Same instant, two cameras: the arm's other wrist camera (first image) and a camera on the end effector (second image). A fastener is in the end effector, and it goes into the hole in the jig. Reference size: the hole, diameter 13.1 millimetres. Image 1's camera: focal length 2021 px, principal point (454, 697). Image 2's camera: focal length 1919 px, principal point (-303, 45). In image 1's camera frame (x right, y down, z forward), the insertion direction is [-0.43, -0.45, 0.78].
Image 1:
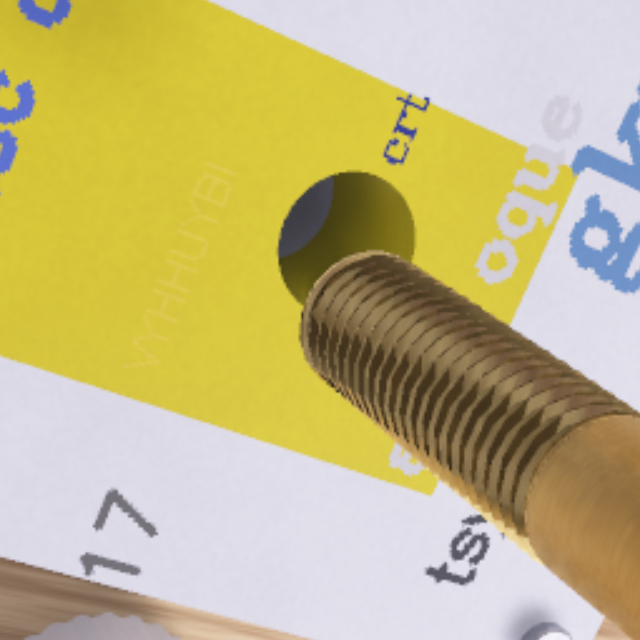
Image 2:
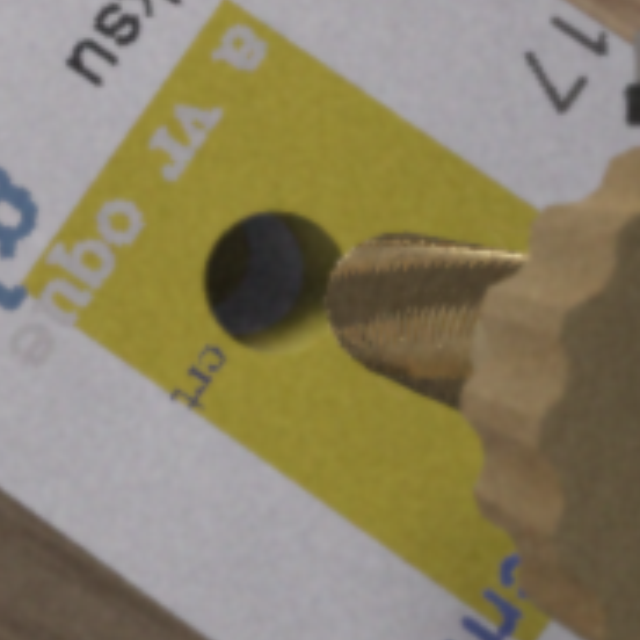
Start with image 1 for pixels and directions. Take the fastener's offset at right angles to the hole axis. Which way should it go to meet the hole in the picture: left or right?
Right
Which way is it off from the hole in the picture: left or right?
Left
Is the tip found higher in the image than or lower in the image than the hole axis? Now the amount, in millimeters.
0 mm
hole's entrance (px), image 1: (347, 246)
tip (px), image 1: (365, 320)
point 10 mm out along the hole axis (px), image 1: (394, 278)
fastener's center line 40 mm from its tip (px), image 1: (613, 505)
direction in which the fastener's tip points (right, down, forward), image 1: [-0.43, -0.45, 0.78]
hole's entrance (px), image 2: (276, 282)
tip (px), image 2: (396, 304)
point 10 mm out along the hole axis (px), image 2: (300, 290)
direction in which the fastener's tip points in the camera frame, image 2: [0.09, 0.05, 0.99]
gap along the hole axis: 18 mm
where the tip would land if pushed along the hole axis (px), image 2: (343, 287)
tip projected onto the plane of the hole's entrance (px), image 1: (284, 259)
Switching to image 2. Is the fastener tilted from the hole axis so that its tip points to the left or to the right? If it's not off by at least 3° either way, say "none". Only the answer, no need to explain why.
none
